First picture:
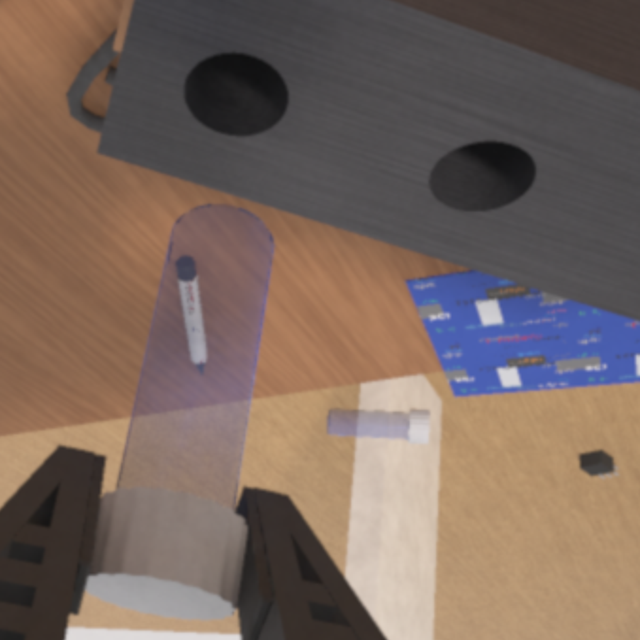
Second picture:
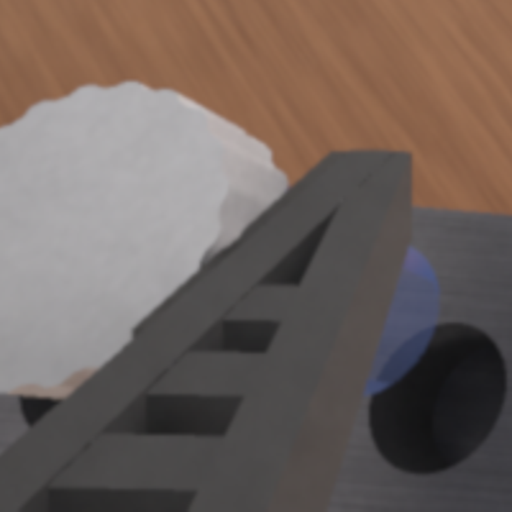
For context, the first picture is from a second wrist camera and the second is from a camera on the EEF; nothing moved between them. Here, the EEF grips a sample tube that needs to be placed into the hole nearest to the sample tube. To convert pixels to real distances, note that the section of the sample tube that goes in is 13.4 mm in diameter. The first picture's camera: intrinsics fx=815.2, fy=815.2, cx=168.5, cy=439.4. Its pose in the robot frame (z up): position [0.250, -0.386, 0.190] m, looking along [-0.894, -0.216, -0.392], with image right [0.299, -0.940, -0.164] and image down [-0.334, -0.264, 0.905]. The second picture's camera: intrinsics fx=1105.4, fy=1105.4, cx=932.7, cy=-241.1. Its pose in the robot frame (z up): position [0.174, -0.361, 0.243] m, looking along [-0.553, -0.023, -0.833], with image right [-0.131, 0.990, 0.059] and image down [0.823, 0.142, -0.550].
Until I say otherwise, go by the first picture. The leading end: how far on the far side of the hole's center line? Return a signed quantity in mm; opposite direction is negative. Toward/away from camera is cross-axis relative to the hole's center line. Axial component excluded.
5

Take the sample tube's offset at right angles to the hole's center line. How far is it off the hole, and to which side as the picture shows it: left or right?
2 mm to the right

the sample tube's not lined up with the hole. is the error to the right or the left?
to the right

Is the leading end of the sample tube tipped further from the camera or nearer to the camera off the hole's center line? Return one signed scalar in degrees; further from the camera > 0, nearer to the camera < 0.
1

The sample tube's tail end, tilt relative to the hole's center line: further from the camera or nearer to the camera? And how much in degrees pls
nearer, 1°
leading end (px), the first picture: (223, 235)
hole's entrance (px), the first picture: (235, 96)
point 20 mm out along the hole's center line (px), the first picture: (214, 218)
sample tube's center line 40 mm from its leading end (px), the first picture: (169, 527)
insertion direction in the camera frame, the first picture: [0.16, -0.90, 0.39]
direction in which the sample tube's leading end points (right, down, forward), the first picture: [0.17, -0.90, 0.41]
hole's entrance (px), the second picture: (438, 396)
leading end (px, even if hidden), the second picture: (368, 318)
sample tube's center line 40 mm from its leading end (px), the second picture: (143, 248)
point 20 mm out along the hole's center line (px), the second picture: (369, 380)
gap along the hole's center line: 18 mm
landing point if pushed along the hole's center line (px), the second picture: (429, 339)
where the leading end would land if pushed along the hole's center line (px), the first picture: (241, 129)

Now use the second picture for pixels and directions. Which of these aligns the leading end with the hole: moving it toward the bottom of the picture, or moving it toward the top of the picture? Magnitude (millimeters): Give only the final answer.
down, 5 mm

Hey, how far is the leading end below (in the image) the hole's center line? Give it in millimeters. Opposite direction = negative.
-5

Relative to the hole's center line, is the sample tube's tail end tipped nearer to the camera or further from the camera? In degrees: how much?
nearer, 1°

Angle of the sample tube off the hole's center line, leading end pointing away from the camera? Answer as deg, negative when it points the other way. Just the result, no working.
1
